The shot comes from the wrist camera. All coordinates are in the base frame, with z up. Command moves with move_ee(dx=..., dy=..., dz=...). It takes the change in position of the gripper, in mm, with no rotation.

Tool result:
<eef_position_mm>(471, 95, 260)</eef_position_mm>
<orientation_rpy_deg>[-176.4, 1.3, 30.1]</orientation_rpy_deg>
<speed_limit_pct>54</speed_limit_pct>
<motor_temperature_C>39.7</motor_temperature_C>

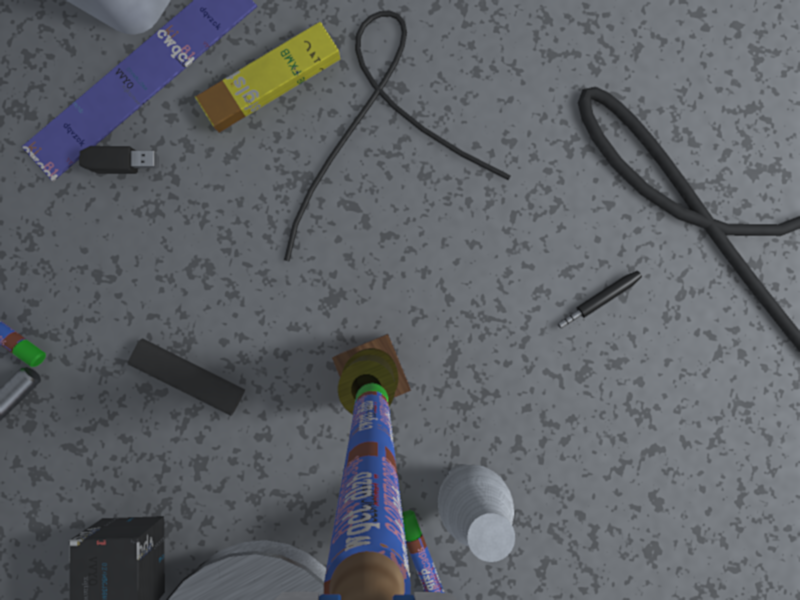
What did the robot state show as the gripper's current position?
(471, 95, 260)
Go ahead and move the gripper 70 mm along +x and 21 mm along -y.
move_ee(dx=70, dy=-21, dz=0)
